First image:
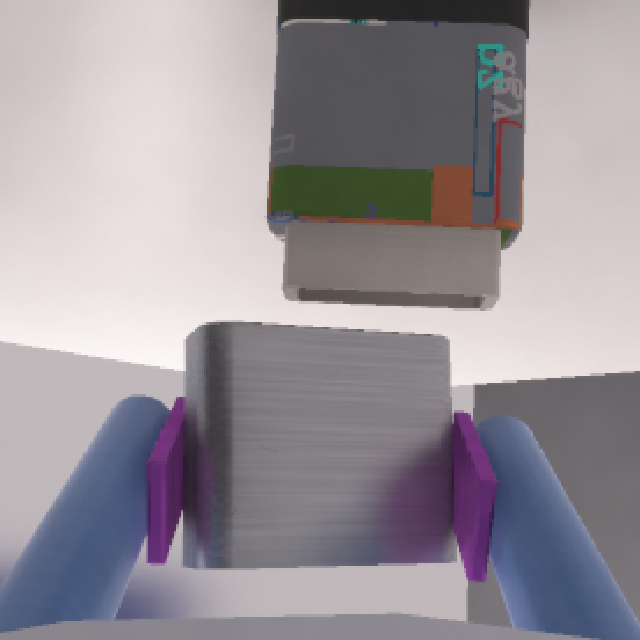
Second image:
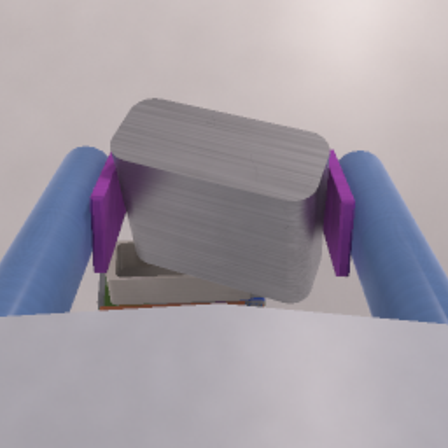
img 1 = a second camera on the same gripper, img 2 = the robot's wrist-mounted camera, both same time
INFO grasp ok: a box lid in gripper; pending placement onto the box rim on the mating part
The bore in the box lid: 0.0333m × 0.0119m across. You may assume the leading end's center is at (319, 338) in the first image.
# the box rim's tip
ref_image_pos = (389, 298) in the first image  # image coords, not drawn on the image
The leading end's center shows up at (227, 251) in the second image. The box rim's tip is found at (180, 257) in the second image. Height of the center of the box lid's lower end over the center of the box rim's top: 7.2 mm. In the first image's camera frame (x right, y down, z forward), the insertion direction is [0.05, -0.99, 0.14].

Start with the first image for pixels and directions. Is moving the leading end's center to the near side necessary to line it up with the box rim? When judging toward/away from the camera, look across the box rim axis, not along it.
no

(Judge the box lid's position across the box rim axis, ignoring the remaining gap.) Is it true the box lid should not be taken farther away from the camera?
No

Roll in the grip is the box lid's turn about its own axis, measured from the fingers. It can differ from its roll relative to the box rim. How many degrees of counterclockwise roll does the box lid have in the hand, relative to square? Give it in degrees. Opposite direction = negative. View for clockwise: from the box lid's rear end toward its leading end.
-20

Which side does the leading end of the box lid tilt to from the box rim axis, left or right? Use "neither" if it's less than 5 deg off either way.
neither

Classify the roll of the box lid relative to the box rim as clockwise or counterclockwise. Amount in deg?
23 deg clockwise
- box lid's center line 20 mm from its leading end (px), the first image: (320, 478)
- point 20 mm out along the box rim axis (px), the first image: (383, 433)
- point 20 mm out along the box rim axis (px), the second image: (177, 198)
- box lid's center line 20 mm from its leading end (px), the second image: (222, 189)
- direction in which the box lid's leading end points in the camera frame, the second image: [0.05, 0.70, 0.72]
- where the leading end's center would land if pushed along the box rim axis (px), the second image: (227, 271)
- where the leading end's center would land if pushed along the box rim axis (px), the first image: (321, 289)

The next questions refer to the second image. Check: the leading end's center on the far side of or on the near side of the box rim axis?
near side

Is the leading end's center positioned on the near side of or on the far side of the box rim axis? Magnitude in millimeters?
3.6 mm to the near side
